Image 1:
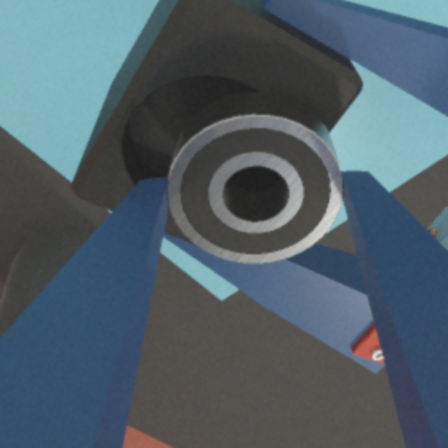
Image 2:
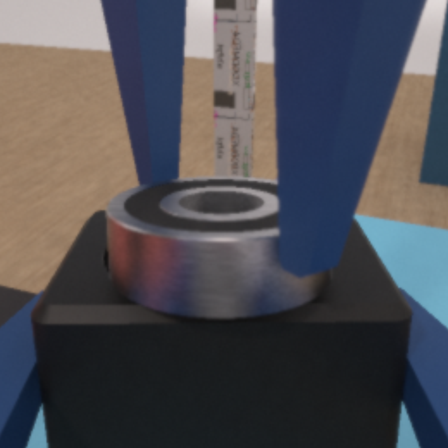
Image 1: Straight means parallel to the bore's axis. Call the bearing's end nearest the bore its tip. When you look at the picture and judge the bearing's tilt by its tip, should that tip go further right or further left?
The tip should go further left.

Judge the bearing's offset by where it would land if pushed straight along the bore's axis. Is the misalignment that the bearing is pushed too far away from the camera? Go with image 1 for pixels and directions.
Yes

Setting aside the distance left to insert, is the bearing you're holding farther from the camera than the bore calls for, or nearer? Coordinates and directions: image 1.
Farther

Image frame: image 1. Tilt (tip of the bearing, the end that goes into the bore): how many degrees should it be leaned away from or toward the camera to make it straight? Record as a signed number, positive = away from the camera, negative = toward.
-3°

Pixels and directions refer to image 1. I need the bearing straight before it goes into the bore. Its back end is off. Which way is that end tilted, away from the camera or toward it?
Toward the camera.

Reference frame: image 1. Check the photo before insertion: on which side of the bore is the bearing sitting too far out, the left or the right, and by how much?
The right, 11.9 mm

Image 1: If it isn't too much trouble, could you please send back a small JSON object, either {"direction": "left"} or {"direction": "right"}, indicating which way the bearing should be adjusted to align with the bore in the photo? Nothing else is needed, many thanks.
{"direction": "left"}
